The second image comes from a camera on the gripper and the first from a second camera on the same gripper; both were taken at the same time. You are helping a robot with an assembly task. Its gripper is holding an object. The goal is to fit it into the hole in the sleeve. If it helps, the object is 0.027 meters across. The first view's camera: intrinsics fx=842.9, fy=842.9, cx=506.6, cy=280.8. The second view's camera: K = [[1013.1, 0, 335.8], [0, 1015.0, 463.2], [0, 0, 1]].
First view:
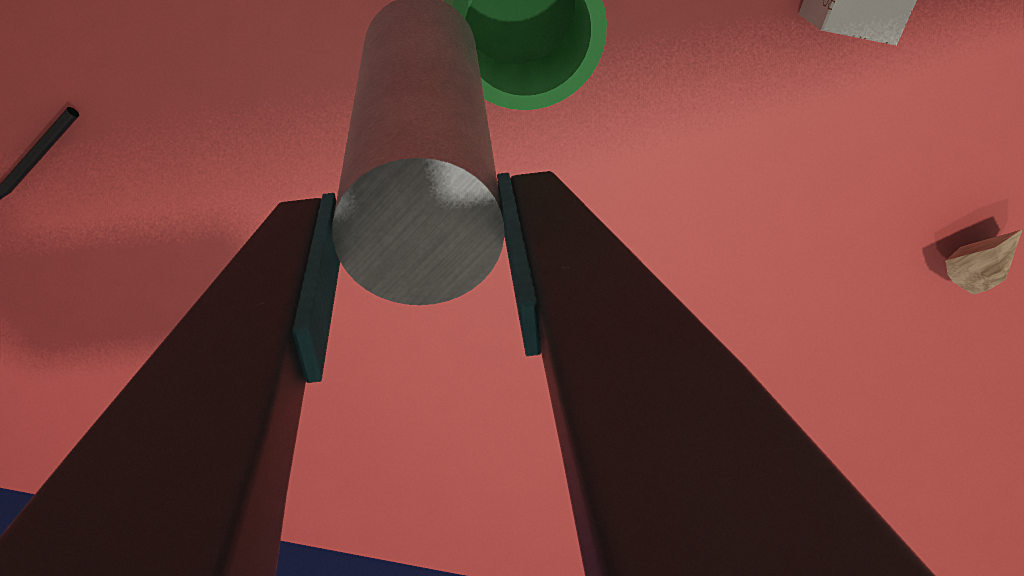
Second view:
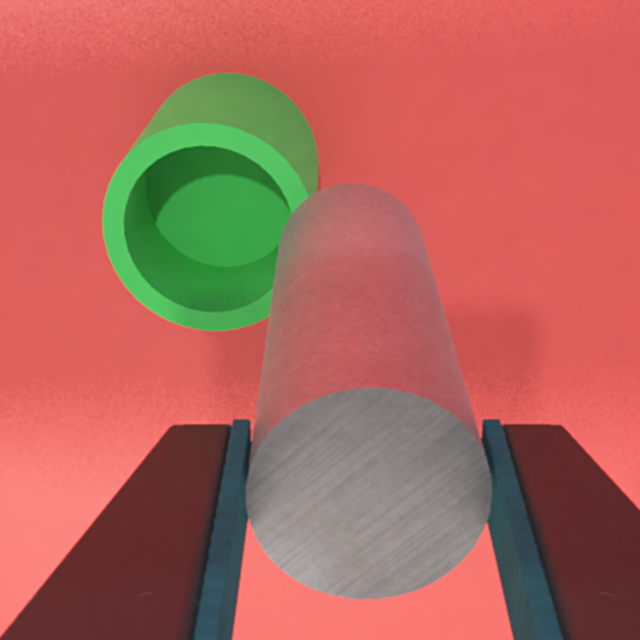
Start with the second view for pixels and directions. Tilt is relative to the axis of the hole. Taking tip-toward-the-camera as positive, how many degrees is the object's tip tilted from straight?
-2 degrees
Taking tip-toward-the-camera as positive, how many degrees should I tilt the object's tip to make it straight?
2 degrees
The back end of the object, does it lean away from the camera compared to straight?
No
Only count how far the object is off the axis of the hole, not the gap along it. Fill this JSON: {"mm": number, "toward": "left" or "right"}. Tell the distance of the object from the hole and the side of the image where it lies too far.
{"mm": 27, "toward": "right"}
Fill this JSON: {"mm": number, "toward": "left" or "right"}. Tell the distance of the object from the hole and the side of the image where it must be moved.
{"mm": 27, "toward": "left"}
